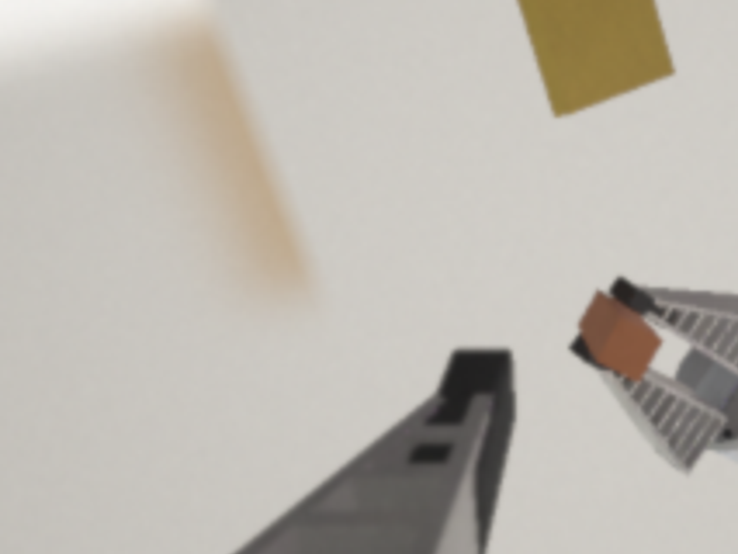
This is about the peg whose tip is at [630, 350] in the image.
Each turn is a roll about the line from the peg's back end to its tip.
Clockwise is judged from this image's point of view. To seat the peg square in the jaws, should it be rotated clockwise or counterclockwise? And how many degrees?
5 degrees clockwise
